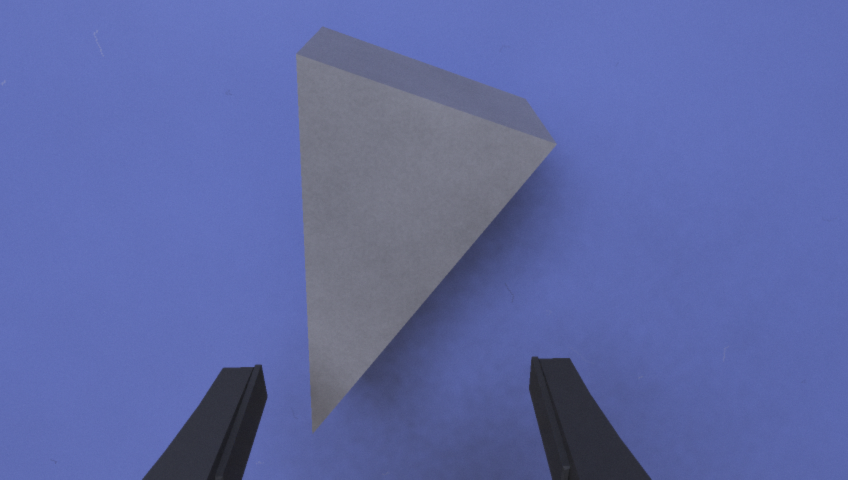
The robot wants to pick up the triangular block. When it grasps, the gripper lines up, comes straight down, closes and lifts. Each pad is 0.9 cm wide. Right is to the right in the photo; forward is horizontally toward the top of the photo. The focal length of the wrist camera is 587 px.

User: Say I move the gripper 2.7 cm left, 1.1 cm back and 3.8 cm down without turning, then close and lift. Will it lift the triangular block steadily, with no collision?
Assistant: Yes.
